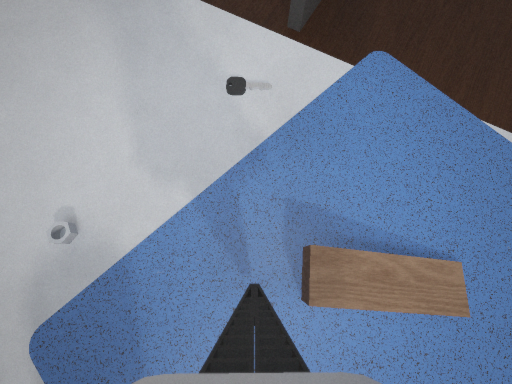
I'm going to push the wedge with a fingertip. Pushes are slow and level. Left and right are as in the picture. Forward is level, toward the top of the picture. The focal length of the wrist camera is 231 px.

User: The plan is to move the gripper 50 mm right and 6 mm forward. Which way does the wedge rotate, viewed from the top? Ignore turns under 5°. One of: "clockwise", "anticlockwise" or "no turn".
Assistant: no turn

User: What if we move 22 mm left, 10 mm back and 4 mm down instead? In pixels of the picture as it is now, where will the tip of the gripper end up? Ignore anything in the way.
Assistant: [221, 309]

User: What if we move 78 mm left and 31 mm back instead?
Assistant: [132, 347]

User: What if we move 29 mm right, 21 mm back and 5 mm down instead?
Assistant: [297, 326]

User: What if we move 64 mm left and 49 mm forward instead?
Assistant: [167, 221]

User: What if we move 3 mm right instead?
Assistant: [258, 294]
